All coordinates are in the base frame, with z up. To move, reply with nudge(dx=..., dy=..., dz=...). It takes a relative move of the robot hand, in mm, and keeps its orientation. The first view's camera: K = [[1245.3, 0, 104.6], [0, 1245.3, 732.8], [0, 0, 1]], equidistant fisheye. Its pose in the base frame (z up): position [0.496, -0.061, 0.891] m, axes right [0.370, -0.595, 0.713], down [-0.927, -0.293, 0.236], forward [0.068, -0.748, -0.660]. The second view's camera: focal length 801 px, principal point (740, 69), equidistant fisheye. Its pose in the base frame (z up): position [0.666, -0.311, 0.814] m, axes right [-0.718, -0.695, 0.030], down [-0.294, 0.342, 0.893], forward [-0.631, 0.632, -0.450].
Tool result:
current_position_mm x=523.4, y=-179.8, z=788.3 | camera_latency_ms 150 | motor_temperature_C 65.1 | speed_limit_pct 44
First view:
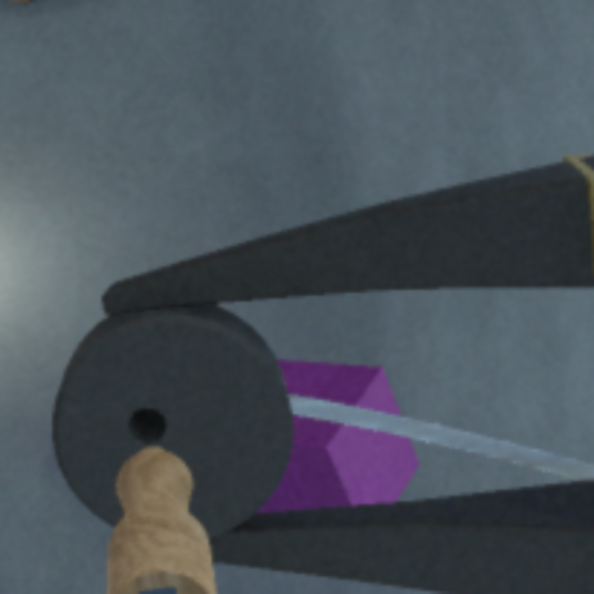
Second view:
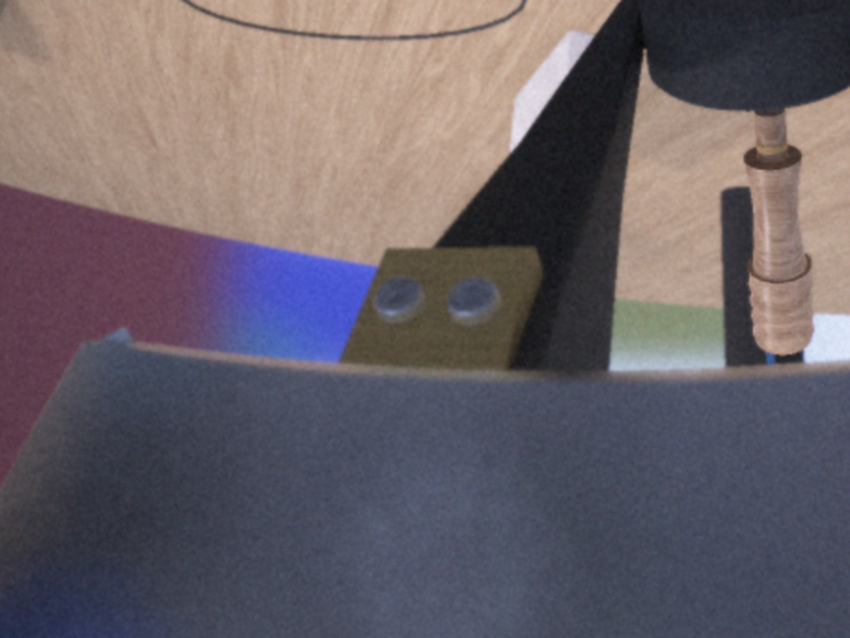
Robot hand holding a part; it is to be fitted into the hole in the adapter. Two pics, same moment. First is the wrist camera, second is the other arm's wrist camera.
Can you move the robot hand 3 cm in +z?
nudge(dx=0.0, dy=0.0, dz=30.0)
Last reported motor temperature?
65.1 C
